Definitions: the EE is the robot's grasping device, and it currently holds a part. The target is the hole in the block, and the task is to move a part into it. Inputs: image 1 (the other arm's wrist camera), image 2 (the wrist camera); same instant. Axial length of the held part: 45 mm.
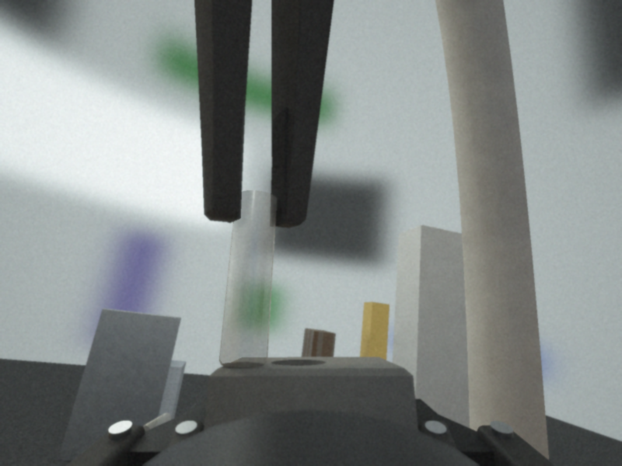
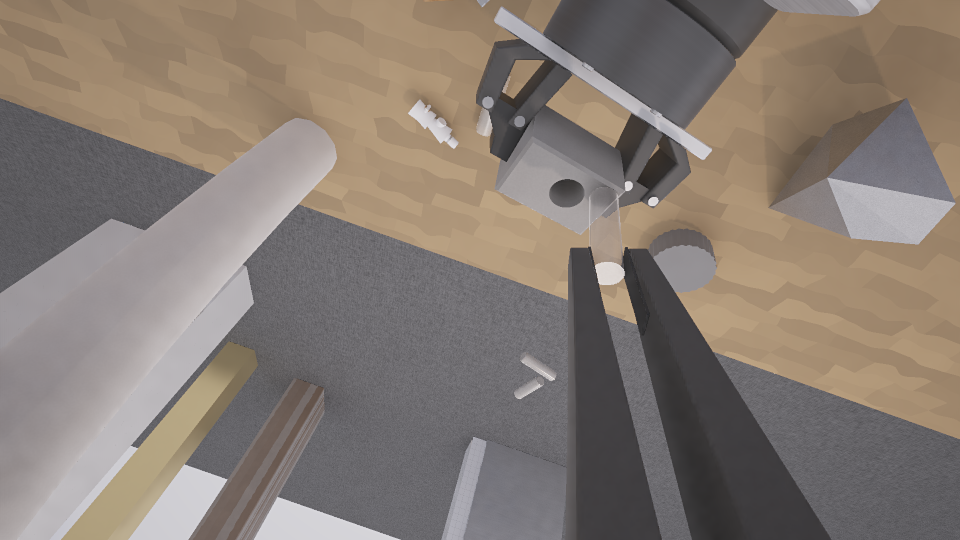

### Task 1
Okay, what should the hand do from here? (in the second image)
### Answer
Shift the part 15 mm left and 3 mm towards the camera. Then guide it straight in.
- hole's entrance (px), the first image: [298, 362]
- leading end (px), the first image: [243, 364]
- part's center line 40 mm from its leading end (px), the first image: [255, 214]
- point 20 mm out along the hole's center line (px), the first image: [299, 288]
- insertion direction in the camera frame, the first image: [0.00, 0.96, -0.29]
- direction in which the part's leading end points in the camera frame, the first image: [-0.02, 0.96, -0.29]
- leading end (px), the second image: [603, 197]
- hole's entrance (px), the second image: [566, 193]
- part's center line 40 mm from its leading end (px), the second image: [606, 263]
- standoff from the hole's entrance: 0 mm
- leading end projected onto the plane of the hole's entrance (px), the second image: [603, 196]
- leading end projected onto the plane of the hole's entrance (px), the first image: [243, 365]
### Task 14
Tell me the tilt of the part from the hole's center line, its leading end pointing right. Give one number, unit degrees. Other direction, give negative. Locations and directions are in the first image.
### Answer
-1
